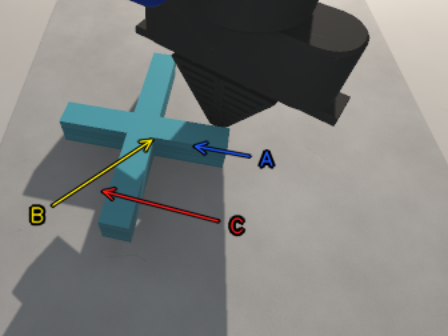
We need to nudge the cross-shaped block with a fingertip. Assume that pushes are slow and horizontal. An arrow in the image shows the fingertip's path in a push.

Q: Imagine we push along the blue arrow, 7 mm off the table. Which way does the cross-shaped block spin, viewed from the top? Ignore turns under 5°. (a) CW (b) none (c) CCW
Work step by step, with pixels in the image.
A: The push goes from (249, 156) to (195, 146).
In the image, it goes mostly left.
The center of mass is at (144, 134).
The push's line passes through the center of mass.
Pushing left, through the center of mass, slides it with almost no turn.
Answer: b
